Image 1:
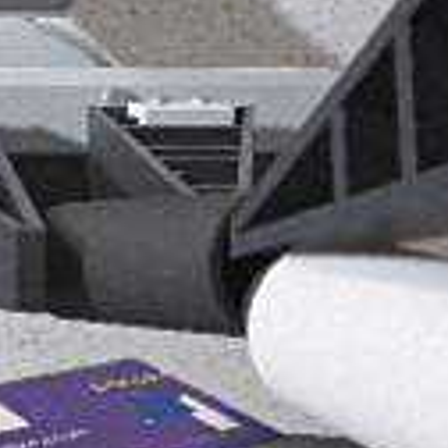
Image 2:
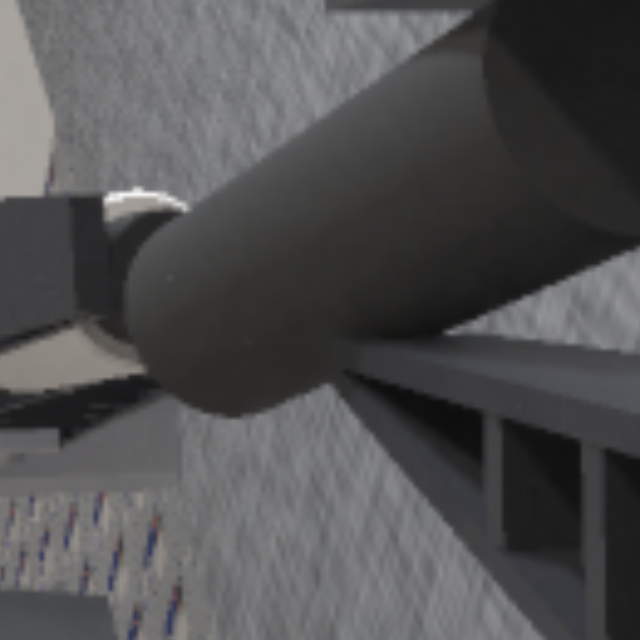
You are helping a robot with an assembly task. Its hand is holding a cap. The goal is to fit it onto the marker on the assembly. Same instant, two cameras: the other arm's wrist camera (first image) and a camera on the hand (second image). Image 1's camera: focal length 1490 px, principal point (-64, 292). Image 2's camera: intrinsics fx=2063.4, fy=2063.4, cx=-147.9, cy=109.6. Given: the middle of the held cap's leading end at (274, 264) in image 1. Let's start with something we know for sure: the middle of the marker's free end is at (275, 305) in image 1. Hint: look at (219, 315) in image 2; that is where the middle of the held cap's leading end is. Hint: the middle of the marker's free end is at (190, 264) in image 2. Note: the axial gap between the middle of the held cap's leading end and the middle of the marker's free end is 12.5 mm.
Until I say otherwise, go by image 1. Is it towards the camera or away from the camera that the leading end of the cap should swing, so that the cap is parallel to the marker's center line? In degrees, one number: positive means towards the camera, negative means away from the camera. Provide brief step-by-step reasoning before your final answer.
Leading end at (274, 264)
50 mm back along its center line: (73, 262)
If it were straight, that would be at (127, 220)
The difference has a component of 40.0 px towards the camera
At about 6.95 px/mm, that's 40.0 / 6.95 = 5.8 mm
Its tail end leans asin(5.8 / 50) = 7° that way, so its leading end points away from the camera
Answer: 7
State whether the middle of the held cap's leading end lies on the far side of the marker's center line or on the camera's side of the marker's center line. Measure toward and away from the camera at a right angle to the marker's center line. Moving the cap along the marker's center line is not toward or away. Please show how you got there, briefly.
Image 1: leading end at (274, 264), marker at (275, 305)
Image 2: leading end at (219, 315), marker at (190, 264)
Let g be the gap along the axis, d the offset away from image 1's camera, and s the offset downward in image 1
s ≈ -3.8 mm
In image 1 it looks 1.6 mm out along the axis: 0.42 g - 0.91 d - 0.03 s = 1.6
In image 2 it looks 4.4 mm across the axis (down is positive): 1.0 d - 0.05 s = 4.4
Solving: g = 12.7 mm, d = 4.2 mm
Answer: far side
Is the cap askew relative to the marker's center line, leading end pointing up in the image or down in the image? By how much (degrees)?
up, 9°
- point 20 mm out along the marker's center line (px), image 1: (201, 278)
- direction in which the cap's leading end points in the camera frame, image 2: [-0.27, 0.33, 0.90]
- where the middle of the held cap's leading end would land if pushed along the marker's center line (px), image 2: (167, 327)
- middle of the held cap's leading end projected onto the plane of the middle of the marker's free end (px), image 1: (327, 280)
